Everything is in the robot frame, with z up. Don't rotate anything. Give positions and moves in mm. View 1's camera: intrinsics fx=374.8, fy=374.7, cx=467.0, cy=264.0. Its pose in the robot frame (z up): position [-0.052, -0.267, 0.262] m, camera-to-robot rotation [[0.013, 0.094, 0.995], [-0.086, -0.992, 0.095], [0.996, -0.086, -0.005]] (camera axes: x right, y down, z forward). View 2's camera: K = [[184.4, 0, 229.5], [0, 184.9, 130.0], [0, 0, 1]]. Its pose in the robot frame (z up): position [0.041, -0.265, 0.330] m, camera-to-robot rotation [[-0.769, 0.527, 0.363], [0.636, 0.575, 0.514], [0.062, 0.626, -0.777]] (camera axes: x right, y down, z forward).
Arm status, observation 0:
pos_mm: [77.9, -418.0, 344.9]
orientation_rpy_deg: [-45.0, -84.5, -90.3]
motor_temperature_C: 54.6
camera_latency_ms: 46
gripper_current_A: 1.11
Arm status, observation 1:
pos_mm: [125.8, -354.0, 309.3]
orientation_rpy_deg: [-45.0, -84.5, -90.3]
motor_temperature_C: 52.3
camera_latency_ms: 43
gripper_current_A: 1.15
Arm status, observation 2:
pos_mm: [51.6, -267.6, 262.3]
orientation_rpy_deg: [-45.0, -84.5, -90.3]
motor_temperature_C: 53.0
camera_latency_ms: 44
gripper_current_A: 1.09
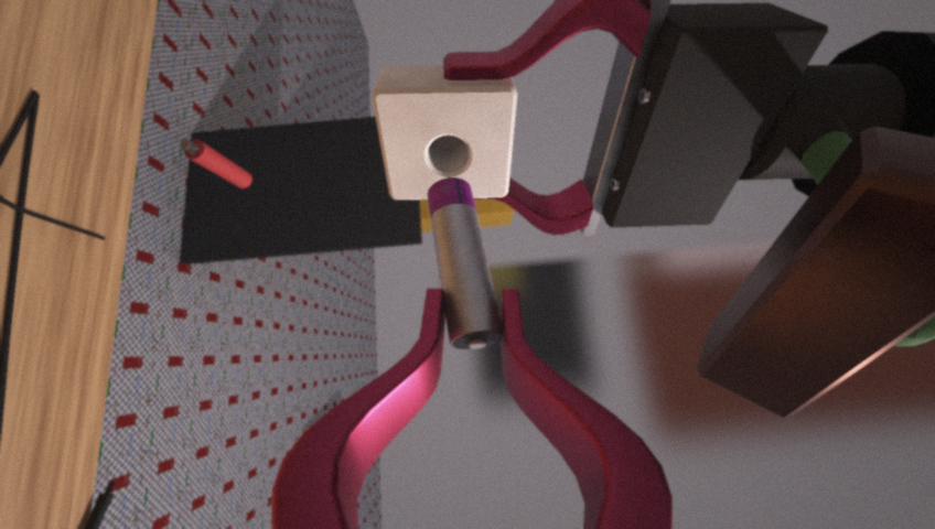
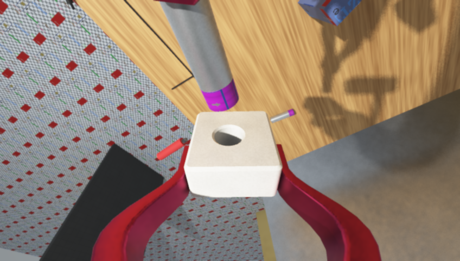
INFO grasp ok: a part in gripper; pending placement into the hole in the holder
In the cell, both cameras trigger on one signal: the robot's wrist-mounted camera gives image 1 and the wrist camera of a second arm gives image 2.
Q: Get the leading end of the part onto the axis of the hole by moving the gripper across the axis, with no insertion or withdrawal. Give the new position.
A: [50.3, -266.6, 262.4]
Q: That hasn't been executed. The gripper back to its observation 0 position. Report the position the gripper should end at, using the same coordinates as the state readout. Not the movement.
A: [77.9, -418.0, 344.9]
